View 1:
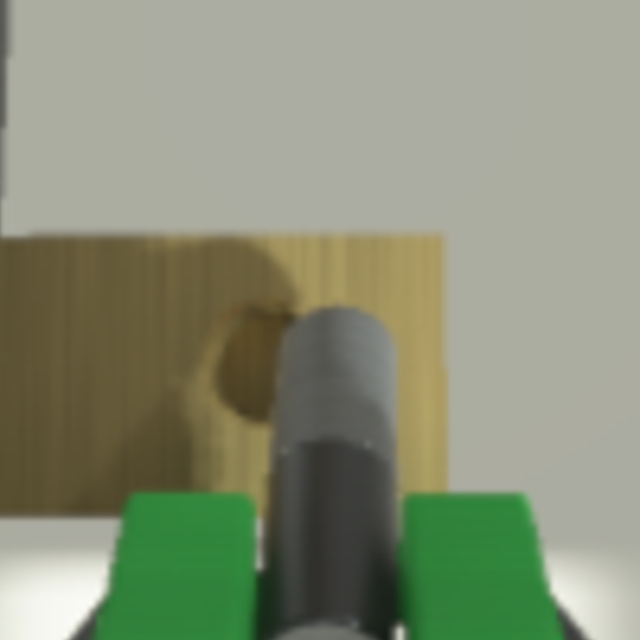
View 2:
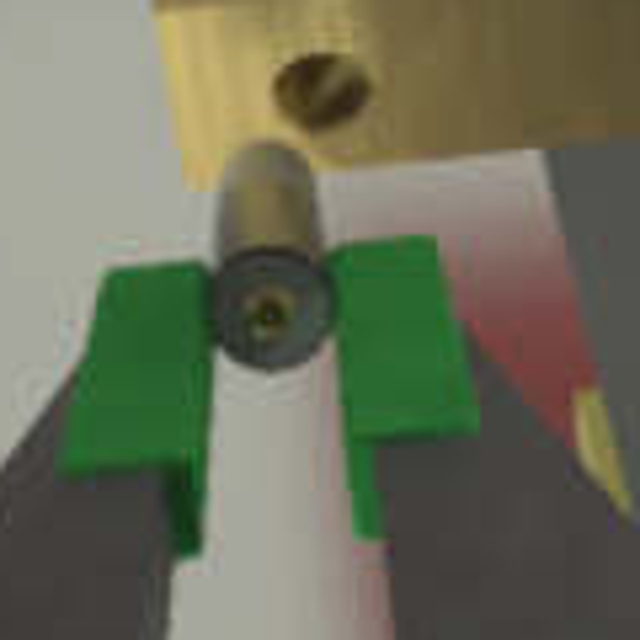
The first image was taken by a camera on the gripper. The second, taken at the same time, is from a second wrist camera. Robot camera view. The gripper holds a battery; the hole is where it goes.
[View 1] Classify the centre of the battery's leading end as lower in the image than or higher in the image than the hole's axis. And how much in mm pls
0 mm
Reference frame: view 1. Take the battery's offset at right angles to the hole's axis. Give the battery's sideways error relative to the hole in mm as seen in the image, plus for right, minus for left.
+7 mm
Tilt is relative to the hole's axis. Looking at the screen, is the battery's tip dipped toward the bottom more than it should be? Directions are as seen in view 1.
No
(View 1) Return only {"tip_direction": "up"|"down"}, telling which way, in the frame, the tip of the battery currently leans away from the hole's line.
{"tip_direction": "up"}
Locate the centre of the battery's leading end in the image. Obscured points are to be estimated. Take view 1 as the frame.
x=337, y=355
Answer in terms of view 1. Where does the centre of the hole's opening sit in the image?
x=264, y=363
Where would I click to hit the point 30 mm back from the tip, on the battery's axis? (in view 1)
x=329, y=558
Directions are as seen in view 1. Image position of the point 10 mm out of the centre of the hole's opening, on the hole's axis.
x=260, y=361
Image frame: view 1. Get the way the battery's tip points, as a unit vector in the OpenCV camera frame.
[0.02, -0.36, 0.93]
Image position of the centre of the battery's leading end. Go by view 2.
x=267, y=186
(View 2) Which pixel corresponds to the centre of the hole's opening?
x=322, y=94
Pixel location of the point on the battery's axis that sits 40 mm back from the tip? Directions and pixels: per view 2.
x=269, y=295
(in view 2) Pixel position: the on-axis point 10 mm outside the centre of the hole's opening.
x=329, y=154
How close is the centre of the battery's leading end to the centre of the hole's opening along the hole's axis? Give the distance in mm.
13 mm
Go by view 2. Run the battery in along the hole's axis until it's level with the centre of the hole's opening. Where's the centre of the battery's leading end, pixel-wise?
x=261, y=104
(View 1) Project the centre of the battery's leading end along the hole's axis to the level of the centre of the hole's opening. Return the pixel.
x=338, y=358
